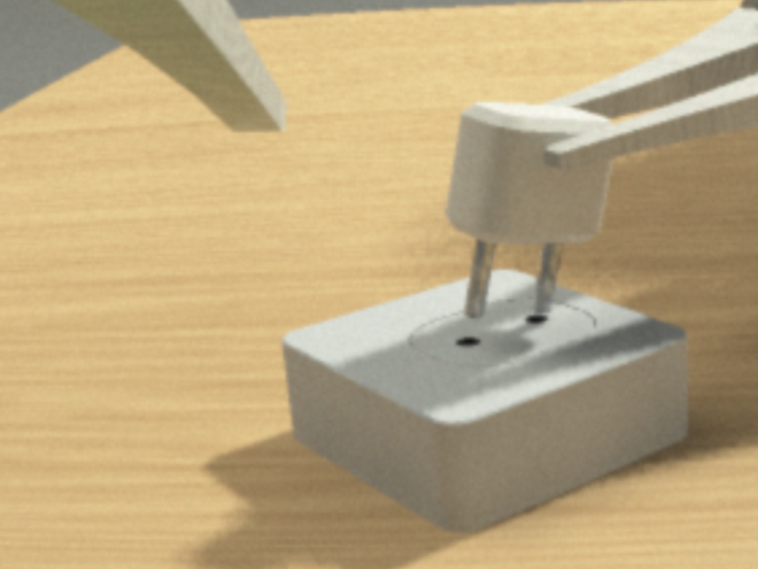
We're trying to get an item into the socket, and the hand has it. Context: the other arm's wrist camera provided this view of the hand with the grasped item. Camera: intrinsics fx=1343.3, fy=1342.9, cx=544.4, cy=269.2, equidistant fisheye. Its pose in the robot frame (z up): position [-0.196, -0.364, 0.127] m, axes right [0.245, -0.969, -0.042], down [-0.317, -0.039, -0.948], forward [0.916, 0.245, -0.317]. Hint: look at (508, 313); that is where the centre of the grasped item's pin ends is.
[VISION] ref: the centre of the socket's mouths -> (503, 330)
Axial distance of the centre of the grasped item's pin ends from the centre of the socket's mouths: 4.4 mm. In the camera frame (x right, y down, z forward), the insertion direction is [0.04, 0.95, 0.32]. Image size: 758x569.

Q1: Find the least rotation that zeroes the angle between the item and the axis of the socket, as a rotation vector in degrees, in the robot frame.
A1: [-11, -7, 0]
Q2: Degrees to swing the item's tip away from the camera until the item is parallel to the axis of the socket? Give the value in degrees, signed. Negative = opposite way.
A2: 4
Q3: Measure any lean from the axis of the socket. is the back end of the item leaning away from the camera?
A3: yes
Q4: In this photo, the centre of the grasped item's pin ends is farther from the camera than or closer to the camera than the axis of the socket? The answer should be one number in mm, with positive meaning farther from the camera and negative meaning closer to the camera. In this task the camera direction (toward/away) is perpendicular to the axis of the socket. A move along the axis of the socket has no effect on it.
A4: -2
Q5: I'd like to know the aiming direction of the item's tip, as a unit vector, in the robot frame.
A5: [-0.12, 0.19, -0.97]
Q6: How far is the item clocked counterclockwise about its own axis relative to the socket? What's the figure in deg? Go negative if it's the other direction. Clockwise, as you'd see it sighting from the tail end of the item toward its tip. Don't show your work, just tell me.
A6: 0
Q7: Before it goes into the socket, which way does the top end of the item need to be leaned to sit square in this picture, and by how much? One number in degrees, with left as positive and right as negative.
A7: 12°
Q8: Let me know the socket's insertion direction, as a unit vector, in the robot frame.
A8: [0.00, 0.00, -1.00]
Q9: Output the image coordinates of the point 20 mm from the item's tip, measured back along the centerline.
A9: (523, 223)
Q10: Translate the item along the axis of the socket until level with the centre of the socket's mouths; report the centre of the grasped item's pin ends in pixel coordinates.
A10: (509, 332)
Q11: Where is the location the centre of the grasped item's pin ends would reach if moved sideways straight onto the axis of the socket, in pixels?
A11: (501, 311)
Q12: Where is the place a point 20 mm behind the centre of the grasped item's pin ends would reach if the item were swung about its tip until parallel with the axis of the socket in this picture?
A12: (503, 224)
